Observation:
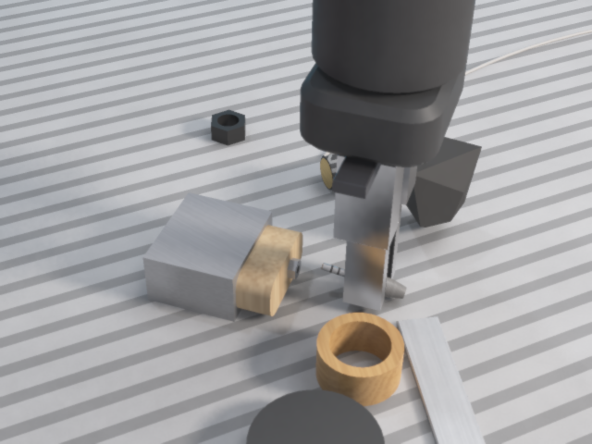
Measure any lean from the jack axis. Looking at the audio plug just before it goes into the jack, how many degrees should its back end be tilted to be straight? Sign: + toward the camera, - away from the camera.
+14°

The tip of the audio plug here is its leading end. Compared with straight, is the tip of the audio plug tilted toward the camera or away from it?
The tip is tilted 14° toward the camera.

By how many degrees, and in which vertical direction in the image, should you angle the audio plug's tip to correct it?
5° down

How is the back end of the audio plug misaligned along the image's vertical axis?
Tilted down

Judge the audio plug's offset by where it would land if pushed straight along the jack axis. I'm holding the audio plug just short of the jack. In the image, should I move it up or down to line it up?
down

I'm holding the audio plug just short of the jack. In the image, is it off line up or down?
up
